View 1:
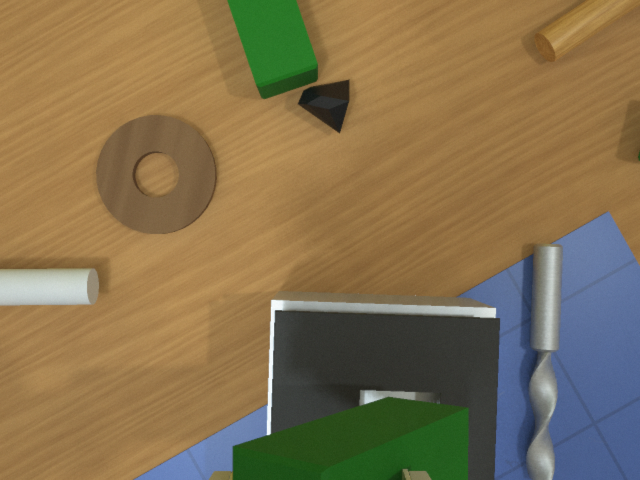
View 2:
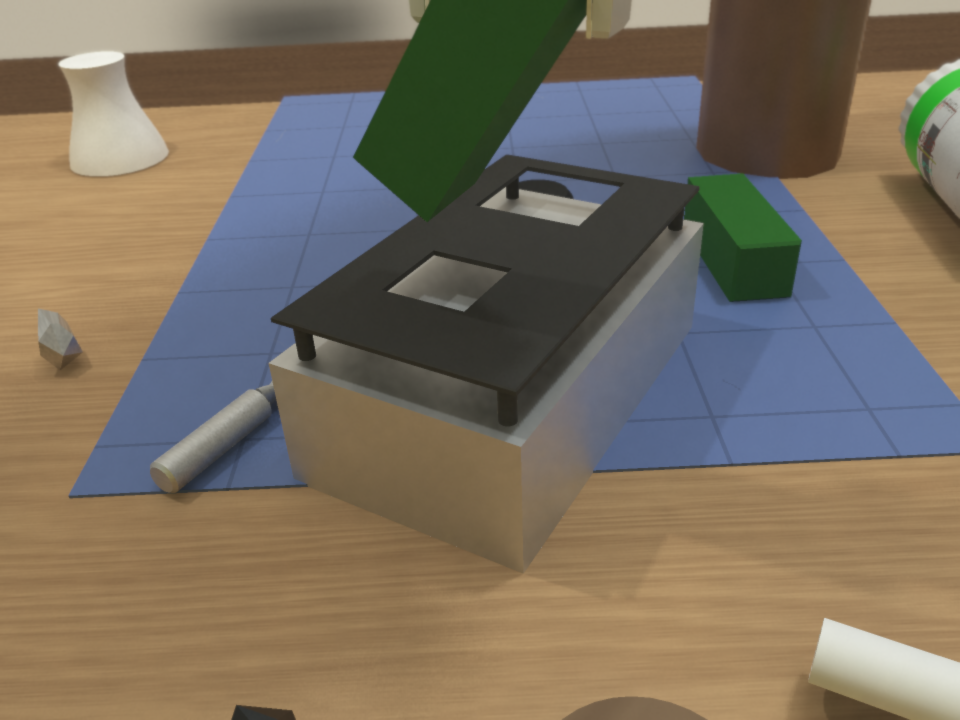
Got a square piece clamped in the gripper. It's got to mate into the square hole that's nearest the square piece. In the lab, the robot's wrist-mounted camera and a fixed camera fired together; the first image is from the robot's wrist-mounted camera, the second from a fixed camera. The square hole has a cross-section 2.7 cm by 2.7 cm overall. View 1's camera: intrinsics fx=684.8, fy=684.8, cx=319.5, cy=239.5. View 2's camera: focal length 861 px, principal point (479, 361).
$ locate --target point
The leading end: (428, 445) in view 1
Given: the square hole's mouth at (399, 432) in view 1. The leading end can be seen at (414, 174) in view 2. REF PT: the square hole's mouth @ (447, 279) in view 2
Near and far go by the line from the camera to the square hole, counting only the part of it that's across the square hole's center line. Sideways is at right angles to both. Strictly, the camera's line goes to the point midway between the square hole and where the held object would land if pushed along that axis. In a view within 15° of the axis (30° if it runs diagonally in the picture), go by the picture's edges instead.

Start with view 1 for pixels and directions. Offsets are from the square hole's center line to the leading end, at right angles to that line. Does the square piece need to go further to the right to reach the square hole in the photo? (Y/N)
N
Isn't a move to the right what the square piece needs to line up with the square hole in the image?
No
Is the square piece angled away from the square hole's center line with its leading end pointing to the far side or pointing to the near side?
Far side
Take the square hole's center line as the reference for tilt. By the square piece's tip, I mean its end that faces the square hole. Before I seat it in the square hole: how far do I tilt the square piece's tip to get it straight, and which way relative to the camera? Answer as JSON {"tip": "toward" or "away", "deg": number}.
{"tip": "toward", "deg": 18}
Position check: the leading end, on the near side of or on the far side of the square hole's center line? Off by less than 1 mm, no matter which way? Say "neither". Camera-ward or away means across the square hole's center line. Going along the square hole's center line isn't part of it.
Near side
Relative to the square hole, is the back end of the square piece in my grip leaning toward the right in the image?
No
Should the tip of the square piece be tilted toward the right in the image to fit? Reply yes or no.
no
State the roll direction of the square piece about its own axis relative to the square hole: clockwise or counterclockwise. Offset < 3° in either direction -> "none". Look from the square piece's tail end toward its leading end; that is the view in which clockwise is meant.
none
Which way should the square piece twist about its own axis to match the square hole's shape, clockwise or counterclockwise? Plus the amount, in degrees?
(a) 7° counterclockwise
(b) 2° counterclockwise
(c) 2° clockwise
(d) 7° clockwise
c
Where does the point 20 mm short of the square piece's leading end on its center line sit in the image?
(394, 461)
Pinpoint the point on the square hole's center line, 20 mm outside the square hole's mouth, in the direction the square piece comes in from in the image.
(406, 450)
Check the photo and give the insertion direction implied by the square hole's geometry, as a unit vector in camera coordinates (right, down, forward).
[0.00, 0.00, 1.00]
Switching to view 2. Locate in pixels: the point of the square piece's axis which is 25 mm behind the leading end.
(455, 102)
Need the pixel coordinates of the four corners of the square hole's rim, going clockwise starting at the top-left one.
(381, 289), (433, 250), (512, 268), (464, 311)
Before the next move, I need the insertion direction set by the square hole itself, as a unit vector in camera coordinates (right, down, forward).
[0.04, 0.83, 0.56]
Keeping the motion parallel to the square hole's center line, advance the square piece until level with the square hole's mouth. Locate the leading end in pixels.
(424, 284)
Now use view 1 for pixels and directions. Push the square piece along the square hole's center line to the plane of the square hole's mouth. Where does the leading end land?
(412, 415)
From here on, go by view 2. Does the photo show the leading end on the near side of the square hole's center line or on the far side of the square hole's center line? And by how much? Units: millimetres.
Near side, 2.2 mm
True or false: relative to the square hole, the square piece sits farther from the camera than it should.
False
